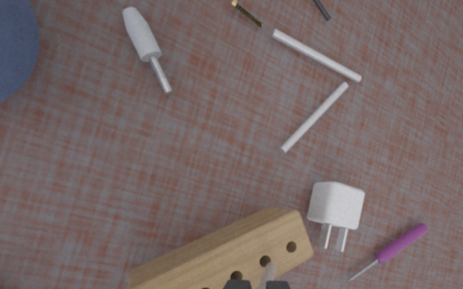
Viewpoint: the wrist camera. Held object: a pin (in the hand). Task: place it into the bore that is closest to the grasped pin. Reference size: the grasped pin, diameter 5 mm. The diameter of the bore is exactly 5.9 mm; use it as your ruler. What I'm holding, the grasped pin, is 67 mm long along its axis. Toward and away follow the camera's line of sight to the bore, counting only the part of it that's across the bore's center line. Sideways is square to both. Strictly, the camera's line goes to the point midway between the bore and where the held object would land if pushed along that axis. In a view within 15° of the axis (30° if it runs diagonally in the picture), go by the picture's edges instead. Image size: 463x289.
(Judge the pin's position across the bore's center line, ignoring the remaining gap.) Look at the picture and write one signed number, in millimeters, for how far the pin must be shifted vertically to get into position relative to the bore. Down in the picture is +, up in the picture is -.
-1.0 mm
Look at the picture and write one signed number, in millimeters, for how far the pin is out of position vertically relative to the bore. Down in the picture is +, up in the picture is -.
+1.0 mm
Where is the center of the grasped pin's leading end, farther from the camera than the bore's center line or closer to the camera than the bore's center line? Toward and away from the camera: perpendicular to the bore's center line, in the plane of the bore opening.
Farther
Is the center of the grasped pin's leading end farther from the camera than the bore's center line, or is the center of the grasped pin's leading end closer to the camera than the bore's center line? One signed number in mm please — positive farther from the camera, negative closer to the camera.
+3.0
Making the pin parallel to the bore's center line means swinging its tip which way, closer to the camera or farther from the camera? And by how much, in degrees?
24 degrees closer
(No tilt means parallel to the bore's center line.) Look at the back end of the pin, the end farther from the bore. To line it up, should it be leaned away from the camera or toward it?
Away
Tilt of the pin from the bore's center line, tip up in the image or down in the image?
Up
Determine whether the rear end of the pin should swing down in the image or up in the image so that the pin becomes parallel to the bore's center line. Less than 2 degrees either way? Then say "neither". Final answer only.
Up
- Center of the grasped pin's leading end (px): (271, 267)
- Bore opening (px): (265, 261)
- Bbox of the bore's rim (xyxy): [259, 255, 270, 267]
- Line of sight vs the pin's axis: 16 degrees
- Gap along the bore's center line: 2.4 mm
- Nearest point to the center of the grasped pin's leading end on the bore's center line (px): (267, 262)
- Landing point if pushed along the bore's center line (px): (269, 265)
